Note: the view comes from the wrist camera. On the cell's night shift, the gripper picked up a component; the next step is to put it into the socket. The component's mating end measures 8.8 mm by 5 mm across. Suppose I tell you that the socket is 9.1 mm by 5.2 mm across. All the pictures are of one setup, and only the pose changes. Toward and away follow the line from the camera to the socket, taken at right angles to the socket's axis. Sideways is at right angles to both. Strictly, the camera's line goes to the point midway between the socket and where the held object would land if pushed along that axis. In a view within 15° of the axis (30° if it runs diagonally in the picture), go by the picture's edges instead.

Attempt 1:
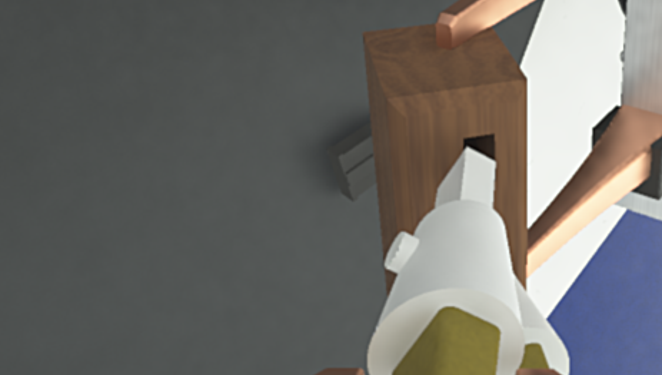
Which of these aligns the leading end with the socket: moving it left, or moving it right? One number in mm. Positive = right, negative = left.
3
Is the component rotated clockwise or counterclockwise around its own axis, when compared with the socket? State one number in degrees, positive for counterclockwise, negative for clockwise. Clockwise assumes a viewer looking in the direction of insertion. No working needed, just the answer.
-32
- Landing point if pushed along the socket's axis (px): [458, 155]
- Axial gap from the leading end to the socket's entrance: 5 mm

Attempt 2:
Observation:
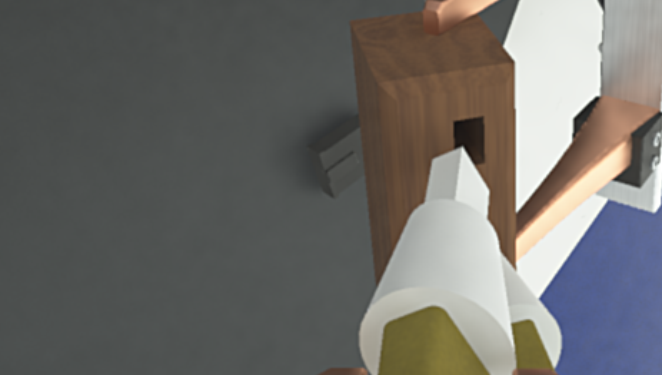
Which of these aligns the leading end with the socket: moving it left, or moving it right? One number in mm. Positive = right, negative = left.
3
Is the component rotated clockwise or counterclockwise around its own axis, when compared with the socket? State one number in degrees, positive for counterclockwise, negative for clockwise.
26
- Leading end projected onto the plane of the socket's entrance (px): [446, 145]
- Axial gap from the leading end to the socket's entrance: 9 mm

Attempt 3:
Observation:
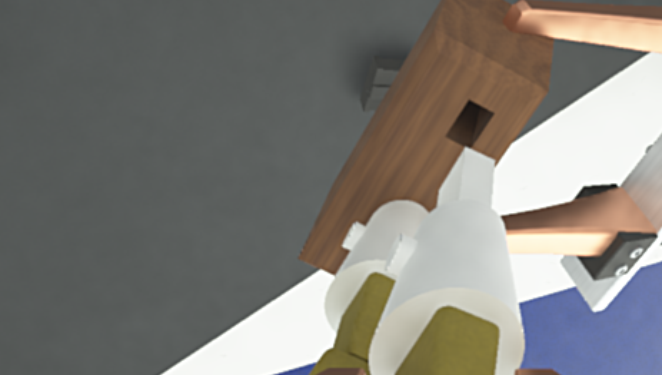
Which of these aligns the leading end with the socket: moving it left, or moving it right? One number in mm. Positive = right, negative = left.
-2
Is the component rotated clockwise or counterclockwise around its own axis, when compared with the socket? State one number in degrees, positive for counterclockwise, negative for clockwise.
1
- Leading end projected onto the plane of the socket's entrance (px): [482, 108]
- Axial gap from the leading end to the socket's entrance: 20 mm

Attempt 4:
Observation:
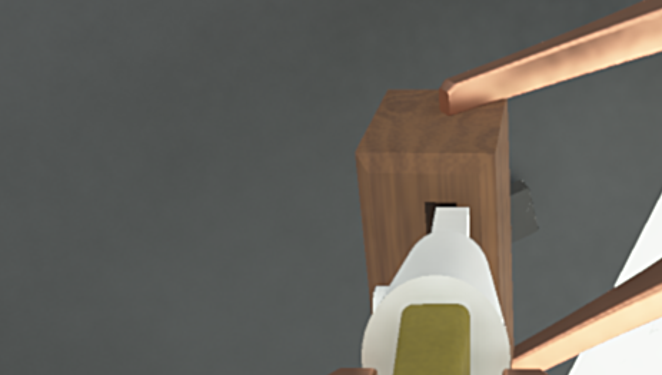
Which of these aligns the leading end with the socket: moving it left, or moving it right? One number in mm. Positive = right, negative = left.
-2
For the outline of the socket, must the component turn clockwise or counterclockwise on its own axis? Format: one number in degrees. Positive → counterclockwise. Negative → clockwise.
1
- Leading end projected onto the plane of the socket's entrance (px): [456, 220]
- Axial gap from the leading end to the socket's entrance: 4 mm

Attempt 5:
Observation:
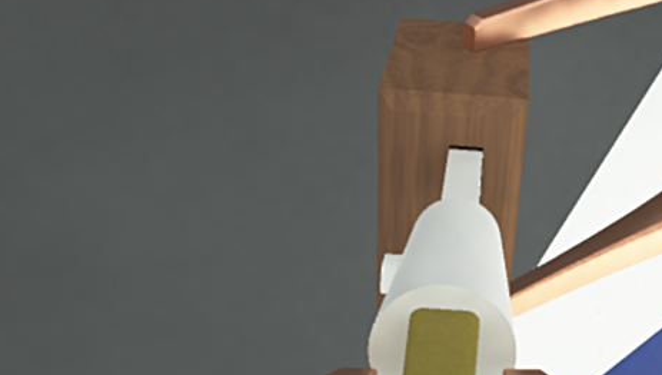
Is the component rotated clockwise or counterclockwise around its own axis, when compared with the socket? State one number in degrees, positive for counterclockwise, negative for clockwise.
0
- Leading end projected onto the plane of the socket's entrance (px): [464, 171]
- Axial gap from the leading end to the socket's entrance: 1 mm
